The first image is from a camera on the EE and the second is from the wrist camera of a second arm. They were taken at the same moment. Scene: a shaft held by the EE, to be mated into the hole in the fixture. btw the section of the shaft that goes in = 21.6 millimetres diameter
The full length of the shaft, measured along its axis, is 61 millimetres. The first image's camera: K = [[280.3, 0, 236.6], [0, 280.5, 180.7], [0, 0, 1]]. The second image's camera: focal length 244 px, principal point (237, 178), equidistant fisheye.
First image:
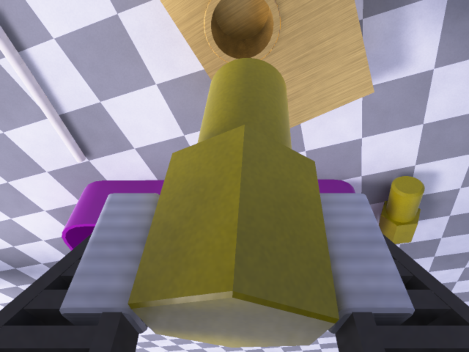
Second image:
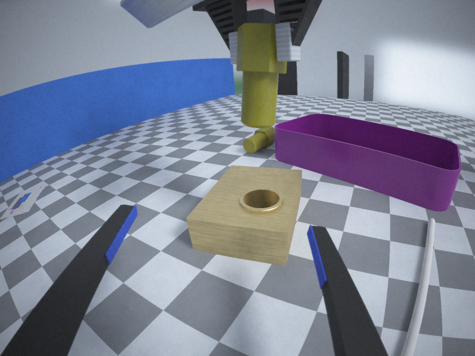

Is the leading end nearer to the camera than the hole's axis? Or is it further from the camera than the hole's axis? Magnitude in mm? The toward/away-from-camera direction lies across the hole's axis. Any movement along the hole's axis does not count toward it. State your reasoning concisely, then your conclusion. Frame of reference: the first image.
The first image: leading end at (248, 91), hole at (242, 27)
The second image: leading end at (257, 124), hole at (261, 198)
Let g be the gap along the axis, d the offset away from the first image's camera, and s the offset to the right in the first image
s ≈ 1.0 mm
In the first image it looks 16.1 mm out along the axis: 0.29 g + 0.96 d - 0.01 s = 16.1
In the second image it looks 45.9 mm out along the axis: 0.86 g + 0.39 d + 0.32 s = 45.9
Solving: g = 52.6 mm, d = 0.9 mm
Answer: Further, 0.9 mm
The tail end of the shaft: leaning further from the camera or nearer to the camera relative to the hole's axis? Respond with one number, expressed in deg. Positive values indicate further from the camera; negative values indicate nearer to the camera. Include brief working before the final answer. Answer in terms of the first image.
Leading end at (248, 91)
50 mm back along its center line: (236, 255)
If it were straight, that would be at (256, 244)
The difference has a component of 12.3 px further from the camera
At about 3.13 px/mm, that's 12.3 / 3.13 = 3.9 mm
Its tail end leans asin(3.9 / 50) = 4° that way, so its leading end points nearer to the camera
Answer: 4
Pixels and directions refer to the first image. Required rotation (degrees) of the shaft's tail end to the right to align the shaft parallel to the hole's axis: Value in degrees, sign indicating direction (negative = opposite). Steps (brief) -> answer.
Leading end at (248, 91)
50 mm back along its center line: (236, 255)
If it were straight, that would be at (256, 244)
The difference has a component of 20.6 px to the left
At about 5.99 px/mm, that's 20.6 / 5.99 = 3.4 mm
Its tail end leans asin(3.4 / 50) = 4° that way, so its leading end points to the right
Answer: 4
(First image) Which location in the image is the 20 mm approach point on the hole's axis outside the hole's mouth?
(242, 45)
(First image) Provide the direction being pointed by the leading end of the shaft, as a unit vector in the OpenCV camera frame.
[0.06, -0.77, 0.63]
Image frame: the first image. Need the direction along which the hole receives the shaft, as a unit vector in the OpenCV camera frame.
[0.00, -0.72, 0.70]
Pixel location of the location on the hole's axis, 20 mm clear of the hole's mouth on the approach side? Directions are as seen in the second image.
(260, 172)
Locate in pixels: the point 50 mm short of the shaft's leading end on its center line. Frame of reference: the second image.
(261, 45)
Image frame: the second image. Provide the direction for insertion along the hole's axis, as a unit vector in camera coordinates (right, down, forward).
[0.07, 0.90, 0.43]
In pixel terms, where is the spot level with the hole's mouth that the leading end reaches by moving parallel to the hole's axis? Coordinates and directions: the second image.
(260, 197)
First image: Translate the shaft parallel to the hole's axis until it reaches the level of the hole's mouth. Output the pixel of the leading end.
(244, 29)
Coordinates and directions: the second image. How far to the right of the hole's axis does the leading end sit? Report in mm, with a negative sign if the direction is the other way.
-0.3
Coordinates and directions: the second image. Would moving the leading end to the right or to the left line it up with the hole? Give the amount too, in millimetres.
Right, 0.3 mm
